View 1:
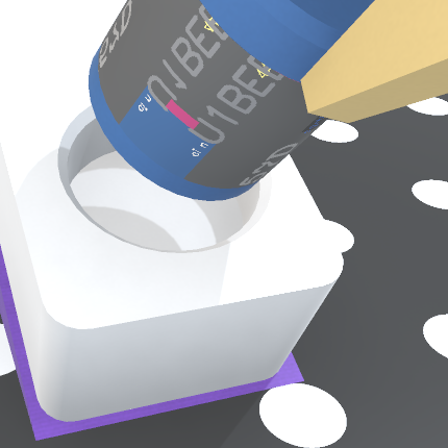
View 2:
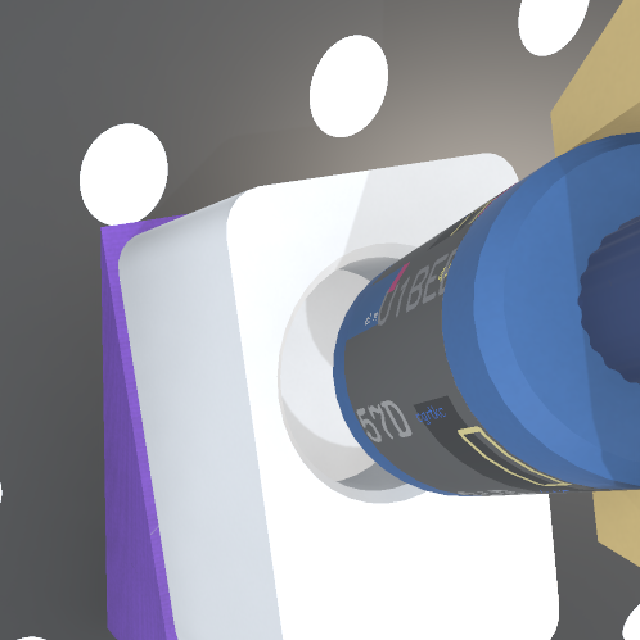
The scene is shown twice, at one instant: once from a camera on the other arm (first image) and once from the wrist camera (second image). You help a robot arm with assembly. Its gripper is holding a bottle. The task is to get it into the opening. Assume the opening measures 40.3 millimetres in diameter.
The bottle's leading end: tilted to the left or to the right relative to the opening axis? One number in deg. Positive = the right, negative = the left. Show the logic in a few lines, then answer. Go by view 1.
Leading end at (178, 117)
20 mm back along its center line: (235, 47)
If it were straight, that would be at (199, 28)
The difference has a component of 39.5 px to the right
At about 5.98 px/mm, that's 39.5 / 5.98 = 6.6 mm
Its rear end leans asin(6.6 / 20) = 19° that way, so its leading end points to the left
Answer: -19
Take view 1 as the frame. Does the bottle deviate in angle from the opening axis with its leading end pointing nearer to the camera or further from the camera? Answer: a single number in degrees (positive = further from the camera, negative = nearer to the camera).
3
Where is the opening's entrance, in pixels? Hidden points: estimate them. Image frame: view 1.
(166, 165)
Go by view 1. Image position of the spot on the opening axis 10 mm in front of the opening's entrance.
(175, 129)
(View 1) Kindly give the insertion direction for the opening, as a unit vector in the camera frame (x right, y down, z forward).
[-0.13, 0.55, 0.83]
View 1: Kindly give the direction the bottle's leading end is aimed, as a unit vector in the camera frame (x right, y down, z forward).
[-0.44, 0.40, 0.81]
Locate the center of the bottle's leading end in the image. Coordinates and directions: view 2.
(453, 373)
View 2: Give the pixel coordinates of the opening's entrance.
(389, 375)
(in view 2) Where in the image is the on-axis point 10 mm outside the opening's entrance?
(436, 373)
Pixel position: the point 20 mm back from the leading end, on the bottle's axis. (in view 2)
(534, 347)
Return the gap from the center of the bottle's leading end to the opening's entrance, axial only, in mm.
13.4
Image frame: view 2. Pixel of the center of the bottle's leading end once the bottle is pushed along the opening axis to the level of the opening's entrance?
(389, 374)
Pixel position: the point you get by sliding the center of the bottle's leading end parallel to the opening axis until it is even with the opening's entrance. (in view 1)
(166, 165)
